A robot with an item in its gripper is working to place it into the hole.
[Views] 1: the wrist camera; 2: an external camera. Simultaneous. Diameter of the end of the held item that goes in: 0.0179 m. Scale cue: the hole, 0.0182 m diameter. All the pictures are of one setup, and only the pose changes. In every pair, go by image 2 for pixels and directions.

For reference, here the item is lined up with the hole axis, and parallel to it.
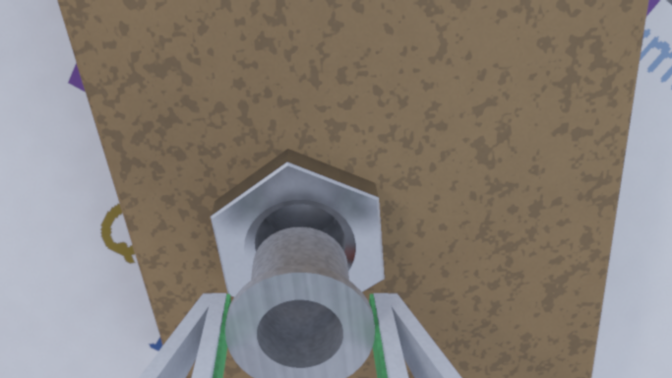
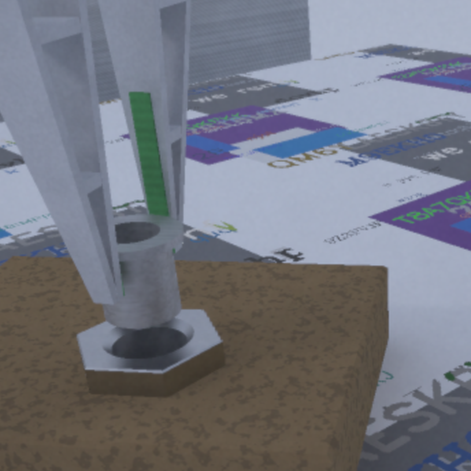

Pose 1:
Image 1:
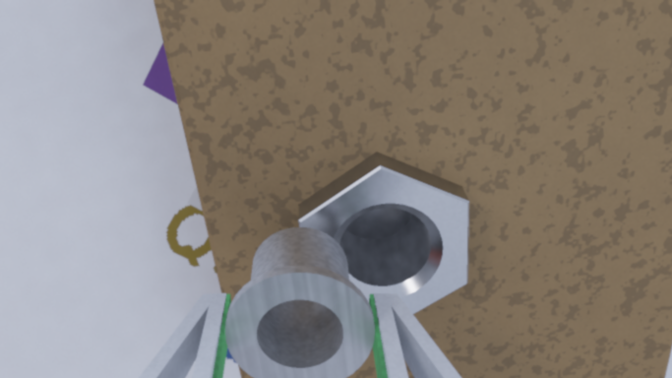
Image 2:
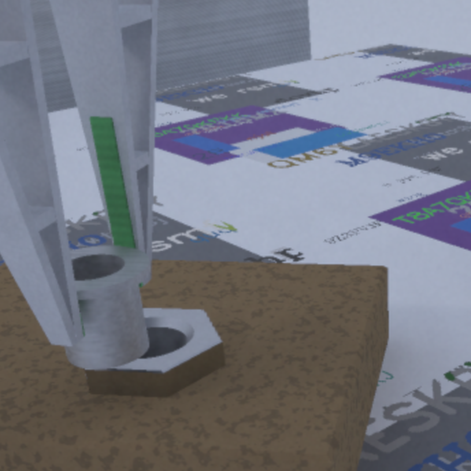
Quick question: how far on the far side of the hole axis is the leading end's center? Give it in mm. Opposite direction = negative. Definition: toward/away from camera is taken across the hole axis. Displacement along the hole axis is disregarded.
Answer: -14.0
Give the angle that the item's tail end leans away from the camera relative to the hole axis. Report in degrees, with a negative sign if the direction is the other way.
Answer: 0
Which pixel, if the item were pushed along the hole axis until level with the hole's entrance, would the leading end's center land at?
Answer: x=113, y=370
